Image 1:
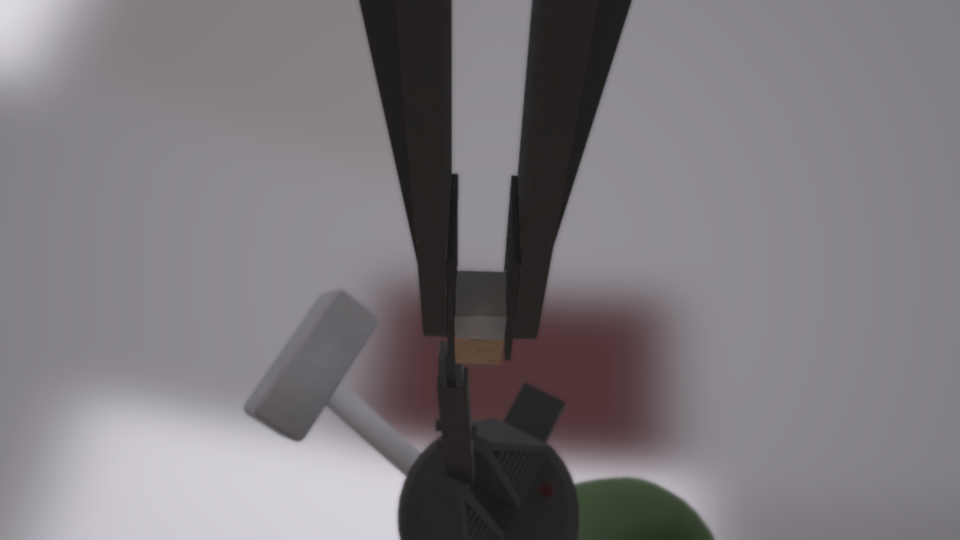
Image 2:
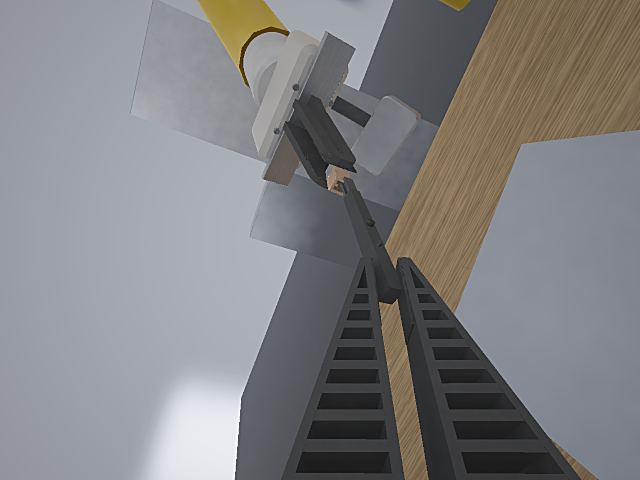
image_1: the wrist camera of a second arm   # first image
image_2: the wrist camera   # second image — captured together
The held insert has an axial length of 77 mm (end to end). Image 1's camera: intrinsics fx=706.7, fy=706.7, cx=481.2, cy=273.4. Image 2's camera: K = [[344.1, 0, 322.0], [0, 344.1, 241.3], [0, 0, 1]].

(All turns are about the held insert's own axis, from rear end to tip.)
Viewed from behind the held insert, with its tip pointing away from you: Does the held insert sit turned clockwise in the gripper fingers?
Yes
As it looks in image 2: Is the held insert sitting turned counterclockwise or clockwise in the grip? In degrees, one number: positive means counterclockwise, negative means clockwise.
-27
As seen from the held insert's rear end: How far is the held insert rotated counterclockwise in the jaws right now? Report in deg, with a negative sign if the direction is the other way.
-27
